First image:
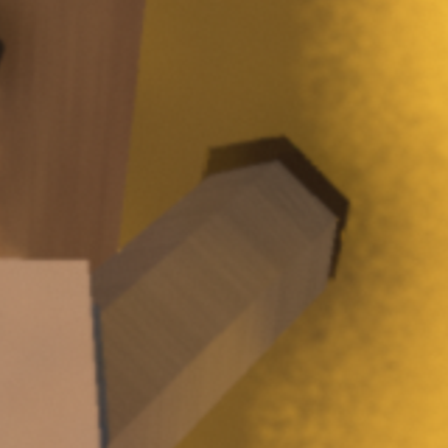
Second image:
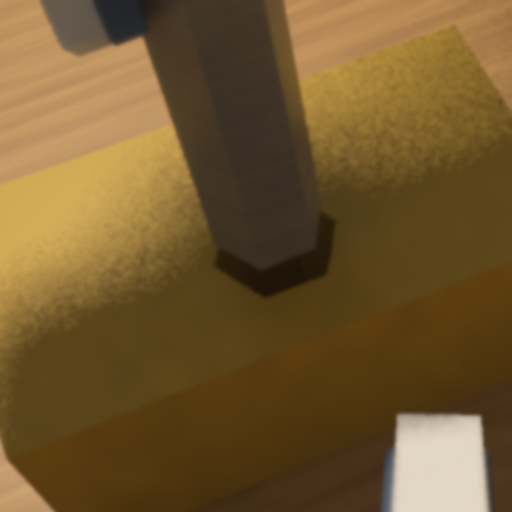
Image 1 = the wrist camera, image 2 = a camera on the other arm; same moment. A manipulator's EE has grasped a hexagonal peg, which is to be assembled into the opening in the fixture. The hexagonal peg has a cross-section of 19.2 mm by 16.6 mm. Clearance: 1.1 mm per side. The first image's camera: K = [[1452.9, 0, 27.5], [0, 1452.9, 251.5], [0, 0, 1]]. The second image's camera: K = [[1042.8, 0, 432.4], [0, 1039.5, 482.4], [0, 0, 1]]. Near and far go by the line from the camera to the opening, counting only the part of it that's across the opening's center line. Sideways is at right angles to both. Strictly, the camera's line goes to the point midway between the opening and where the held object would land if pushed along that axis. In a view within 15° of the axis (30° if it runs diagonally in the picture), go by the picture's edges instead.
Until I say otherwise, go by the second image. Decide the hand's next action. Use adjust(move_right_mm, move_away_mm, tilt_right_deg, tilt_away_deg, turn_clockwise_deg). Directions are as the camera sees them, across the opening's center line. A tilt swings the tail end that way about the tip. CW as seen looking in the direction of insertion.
adjust(0.3, -1.5, 0, 0, 2)
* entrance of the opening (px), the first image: [269, 214]
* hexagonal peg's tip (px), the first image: [267, 230]
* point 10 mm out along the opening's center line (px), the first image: [231, 249]
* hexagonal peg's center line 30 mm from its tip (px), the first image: [138, 350]
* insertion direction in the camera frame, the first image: [0.57, -0.43, 0.70]
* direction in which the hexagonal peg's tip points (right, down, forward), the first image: [0.57, -0.43, 0.70]
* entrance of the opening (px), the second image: [275, 243]
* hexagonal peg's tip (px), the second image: [268, 223]
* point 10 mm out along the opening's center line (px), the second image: [265, 204]
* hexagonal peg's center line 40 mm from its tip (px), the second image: [216, 27]
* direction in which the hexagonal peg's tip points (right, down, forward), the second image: [0.03, 0.41, 0.91]
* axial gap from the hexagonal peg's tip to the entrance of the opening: 4 mm
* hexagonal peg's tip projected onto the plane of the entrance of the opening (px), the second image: [272, 236]
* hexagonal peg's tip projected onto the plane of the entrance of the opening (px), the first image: [281, 218]
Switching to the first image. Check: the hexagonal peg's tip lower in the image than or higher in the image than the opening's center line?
lower
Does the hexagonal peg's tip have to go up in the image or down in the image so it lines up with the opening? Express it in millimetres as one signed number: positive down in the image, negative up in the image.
-1
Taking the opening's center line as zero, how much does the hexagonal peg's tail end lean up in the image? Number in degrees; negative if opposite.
0
